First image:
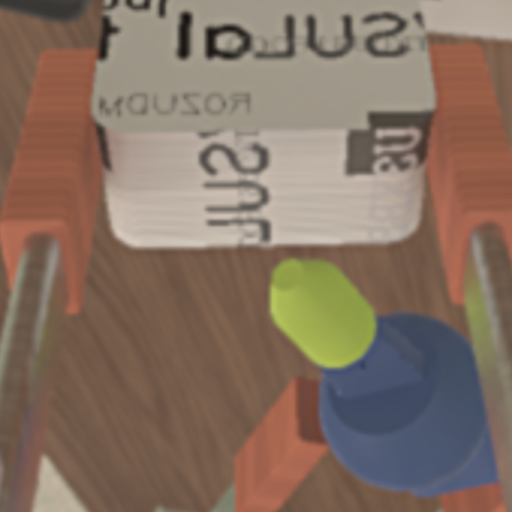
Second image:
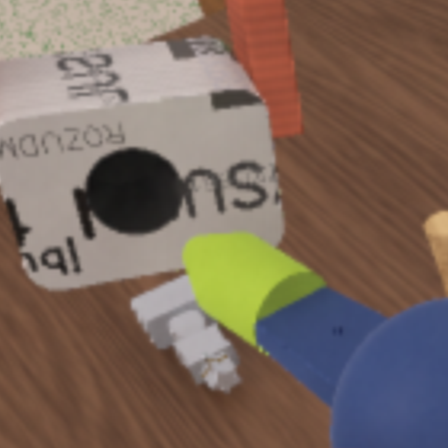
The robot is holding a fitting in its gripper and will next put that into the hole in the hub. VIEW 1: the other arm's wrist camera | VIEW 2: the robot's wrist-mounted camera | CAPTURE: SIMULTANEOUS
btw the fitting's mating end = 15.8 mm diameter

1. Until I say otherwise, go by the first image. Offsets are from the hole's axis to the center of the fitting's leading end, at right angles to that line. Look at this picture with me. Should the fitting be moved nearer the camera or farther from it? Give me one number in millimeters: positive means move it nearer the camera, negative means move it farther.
-2.1 mm
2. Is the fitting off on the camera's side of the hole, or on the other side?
the camera's side
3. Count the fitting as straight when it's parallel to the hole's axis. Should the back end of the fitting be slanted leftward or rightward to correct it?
It should be slanted leftward.
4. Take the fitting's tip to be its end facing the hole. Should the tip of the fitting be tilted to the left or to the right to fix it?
The tip should be tilted to the right.
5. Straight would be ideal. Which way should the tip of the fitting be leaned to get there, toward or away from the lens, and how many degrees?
Away from the lens, 5°
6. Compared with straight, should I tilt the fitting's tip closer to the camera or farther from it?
Farther from the camera.
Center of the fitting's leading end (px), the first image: x=287, y=275
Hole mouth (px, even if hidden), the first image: x=252, y=162
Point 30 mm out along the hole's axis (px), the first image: x=255, y=267
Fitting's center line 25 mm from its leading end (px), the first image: x=339, y=330
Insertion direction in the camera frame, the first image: [0.03, -0.70, -0.72]
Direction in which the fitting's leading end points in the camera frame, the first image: [-0.39, -0.57, -0.72]
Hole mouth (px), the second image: x=135, y=192
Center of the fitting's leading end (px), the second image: x=197, y=251
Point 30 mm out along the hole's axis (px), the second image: x=165, y=270
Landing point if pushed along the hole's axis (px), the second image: x=165, y=177
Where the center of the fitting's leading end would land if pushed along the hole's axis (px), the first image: x=288, y=171
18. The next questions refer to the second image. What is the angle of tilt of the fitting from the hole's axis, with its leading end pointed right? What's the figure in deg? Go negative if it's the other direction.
-24
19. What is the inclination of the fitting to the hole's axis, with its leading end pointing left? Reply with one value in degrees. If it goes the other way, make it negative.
24
